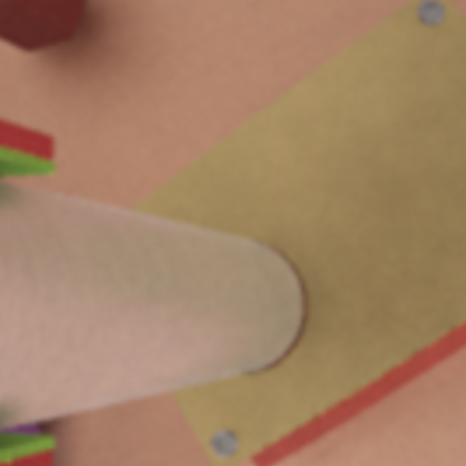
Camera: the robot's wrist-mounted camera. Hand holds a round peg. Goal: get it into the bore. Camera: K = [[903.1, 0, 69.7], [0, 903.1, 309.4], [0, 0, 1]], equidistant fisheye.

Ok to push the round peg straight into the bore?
Yes. It's lined up and straight, so slide it straight in.
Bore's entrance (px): (241, 307)
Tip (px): (238, 305)
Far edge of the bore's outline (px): (178, 306)
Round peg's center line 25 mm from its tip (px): (202, 305)
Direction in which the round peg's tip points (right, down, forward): [0.47, 0.00, 0.88]
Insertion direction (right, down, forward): [0.47, 0.00, 0.88]

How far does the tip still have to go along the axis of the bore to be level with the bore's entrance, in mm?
Hard to tell from this far: about 0 to 10 mm. A closer look would settle it.
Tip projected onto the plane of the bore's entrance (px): (241, 305)
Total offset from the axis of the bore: 0.3 mm
